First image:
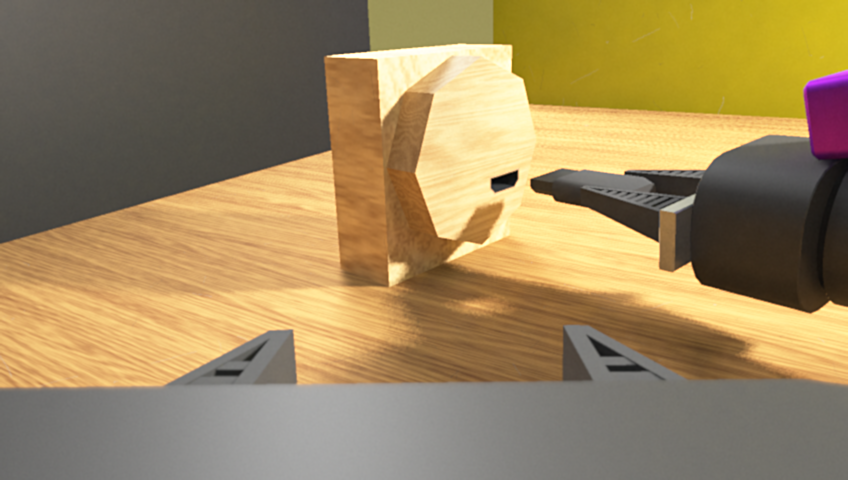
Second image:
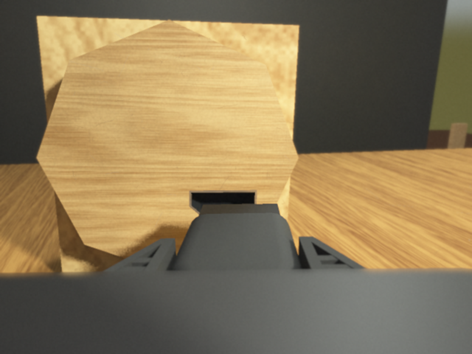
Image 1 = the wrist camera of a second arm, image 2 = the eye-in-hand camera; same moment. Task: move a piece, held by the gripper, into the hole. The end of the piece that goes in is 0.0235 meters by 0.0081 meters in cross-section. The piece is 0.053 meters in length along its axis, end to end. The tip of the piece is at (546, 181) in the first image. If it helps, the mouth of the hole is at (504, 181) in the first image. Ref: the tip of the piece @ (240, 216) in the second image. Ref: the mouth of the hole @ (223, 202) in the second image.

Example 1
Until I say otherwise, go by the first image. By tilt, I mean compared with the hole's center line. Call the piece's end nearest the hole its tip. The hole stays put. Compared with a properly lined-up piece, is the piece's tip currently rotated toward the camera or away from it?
The tip is rotated 8° away from the camera.

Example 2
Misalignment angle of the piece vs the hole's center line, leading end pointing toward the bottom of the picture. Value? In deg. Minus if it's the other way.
0

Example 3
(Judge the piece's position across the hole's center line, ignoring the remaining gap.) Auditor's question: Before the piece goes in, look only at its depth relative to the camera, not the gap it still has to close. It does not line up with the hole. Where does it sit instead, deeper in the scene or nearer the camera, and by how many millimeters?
Deeper in the scene, 2.9 mm

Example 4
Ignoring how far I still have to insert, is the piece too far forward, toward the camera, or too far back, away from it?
It's too far back.
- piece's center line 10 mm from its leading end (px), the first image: (562, 183)
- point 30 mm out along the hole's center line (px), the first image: (555, 191)
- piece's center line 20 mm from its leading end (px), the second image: (238, 239)
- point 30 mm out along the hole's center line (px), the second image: (230, 234)
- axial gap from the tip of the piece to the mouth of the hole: 22.0 mm
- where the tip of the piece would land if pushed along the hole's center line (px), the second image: (233, 195)
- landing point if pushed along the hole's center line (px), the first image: (509, 174)

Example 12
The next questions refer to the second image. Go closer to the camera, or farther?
Farther.

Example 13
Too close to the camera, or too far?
Too close.

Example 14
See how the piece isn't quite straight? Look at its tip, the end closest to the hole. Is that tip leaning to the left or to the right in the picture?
Right
